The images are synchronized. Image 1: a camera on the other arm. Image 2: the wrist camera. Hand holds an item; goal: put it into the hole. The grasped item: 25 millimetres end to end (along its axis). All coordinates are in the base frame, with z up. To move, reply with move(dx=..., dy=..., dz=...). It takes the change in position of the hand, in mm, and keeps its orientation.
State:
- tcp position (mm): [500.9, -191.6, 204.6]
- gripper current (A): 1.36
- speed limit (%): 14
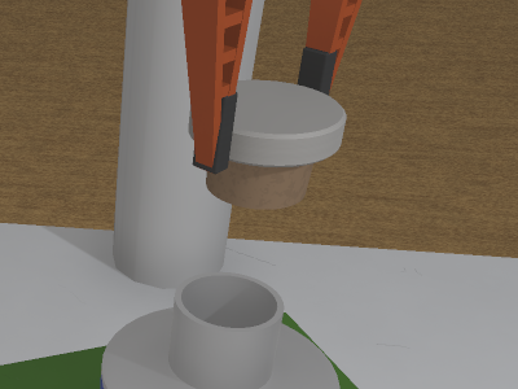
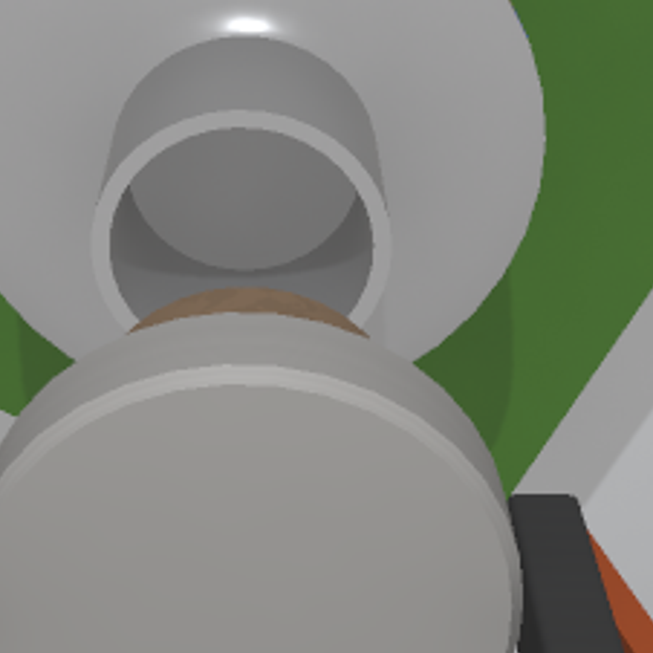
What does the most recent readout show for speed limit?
14%
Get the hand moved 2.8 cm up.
move(dx=0.0, dy=0.0, dz=28.0)
